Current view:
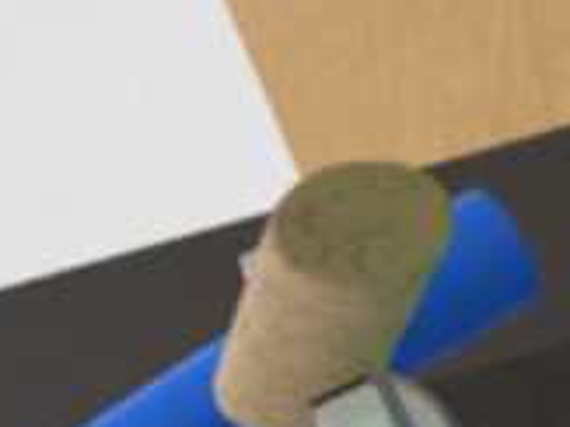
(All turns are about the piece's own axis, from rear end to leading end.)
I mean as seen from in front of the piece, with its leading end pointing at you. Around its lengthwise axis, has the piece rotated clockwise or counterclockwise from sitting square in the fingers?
Clockwise
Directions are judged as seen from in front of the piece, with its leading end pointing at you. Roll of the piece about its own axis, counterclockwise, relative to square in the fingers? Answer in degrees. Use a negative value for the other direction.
-10.4
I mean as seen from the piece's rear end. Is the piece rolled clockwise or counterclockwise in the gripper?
Counterclockwise
